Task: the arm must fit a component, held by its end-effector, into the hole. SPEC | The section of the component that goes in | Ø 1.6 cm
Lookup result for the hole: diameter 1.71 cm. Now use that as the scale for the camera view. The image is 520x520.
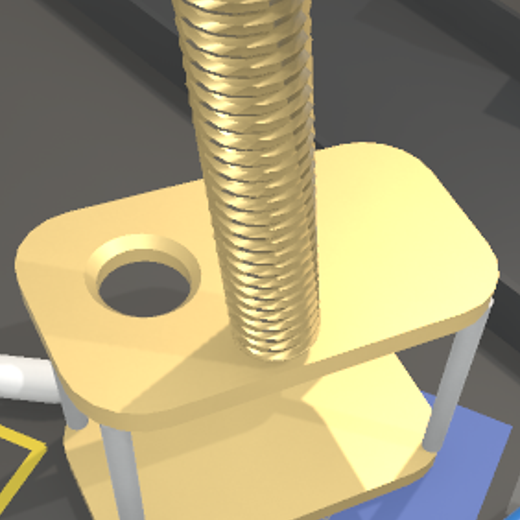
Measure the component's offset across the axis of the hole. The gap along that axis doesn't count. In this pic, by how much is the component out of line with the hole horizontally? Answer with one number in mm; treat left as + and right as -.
-23 mm
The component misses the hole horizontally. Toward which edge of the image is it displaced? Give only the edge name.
right
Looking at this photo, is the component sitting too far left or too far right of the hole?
It's sitting too far right.
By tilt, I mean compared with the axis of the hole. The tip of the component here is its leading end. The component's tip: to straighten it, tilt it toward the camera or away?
Toward, by 4°.
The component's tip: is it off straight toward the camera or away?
Away, by 4°.
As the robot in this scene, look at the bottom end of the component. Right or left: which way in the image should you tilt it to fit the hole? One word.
left
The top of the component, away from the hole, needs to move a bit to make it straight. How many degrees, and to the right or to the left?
7° to the right
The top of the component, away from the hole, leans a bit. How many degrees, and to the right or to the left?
7° to the left
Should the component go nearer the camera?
No
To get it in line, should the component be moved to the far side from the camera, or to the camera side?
To the far side from the camera, 15 mm.
